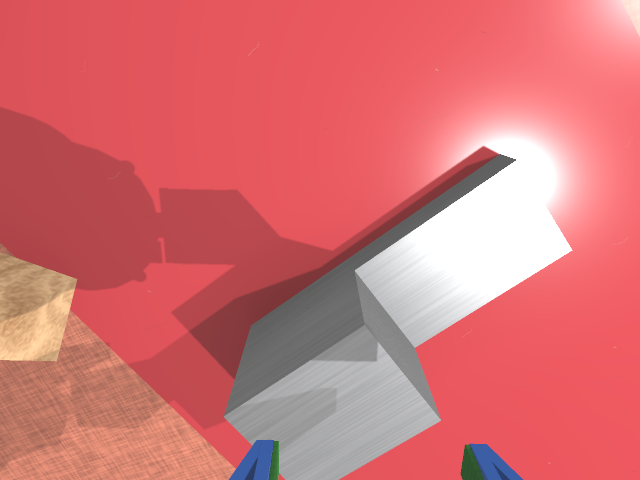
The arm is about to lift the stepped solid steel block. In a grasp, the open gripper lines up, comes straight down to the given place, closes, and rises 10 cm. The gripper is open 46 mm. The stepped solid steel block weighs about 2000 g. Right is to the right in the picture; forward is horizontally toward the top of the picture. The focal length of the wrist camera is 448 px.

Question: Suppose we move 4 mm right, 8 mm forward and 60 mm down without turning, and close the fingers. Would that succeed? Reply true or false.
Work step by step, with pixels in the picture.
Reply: Open fingertips: (302, 314) and (426, 316)
Their height above the table: 48 mm
Way in: clear.
The fingers overlap it by 18 mm from their tips.
They meet a corner or a slope.
That's too steep for friction to hold.
Answer: false

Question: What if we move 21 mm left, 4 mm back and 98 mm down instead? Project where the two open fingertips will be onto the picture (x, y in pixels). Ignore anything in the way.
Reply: (253, 299) and (352, 301)

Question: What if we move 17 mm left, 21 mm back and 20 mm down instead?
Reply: (232, 459) and (381, 462)
